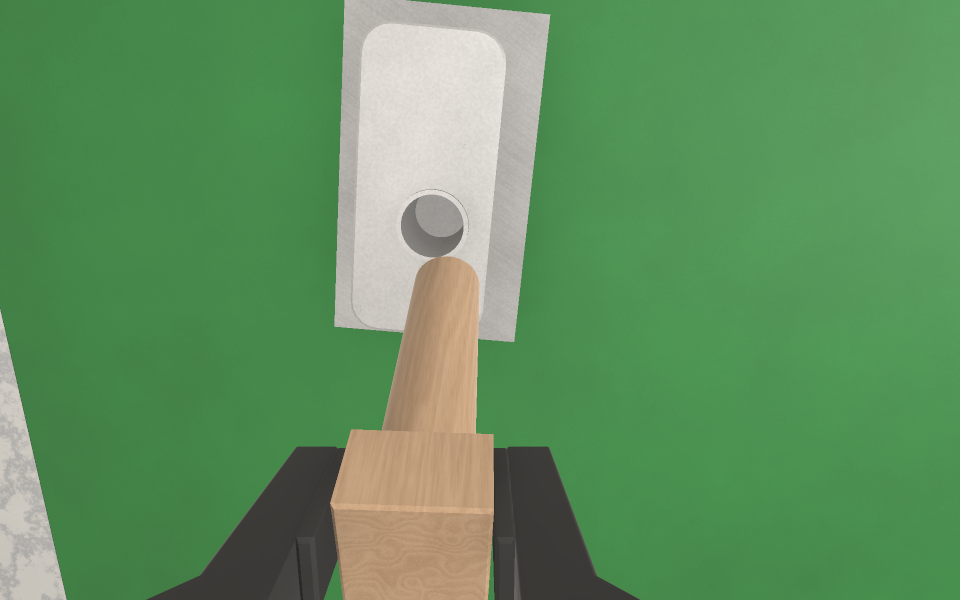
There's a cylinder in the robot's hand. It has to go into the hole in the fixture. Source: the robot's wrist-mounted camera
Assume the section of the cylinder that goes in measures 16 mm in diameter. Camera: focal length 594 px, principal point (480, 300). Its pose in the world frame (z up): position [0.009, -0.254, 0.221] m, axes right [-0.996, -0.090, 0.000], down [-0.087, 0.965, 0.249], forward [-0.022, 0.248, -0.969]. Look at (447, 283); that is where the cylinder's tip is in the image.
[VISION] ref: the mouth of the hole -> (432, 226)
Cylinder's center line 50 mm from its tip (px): (430, 420)
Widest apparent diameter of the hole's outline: 63 px
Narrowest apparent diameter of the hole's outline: 62 px
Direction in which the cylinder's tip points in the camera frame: [0.01, -0.51, 0.86]
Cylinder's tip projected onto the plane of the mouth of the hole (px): (449, 272)
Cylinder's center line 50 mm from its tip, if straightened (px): (431, 349)

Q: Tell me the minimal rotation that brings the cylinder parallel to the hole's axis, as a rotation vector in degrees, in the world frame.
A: [16, 1, 0]

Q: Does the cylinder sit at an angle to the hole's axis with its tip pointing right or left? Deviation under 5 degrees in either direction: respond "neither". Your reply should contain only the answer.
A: neither

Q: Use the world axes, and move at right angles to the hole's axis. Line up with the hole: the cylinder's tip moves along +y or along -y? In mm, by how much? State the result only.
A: -y, 12.0 mm

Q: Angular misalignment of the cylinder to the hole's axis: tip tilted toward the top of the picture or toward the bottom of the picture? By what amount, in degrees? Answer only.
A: Up, 16 degrees

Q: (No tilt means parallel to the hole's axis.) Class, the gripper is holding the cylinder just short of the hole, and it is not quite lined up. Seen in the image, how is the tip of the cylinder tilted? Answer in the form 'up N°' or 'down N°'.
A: up 16°

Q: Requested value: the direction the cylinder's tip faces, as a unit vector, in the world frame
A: [0.01, -0.28, -0.96]

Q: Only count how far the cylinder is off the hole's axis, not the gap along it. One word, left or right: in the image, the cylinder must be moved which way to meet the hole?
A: left

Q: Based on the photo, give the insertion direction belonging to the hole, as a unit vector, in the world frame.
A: [0.00, 0.00, -1.00]

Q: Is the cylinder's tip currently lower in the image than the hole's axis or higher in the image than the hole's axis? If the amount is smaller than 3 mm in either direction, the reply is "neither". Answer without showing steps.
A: Lower

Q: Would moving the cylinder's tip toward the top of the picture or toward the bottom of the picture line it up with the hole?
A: Up

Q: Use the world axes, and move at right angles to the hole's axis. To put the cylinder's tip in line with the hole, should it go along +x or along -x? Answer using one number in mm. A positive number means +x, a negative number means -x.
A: 5.6
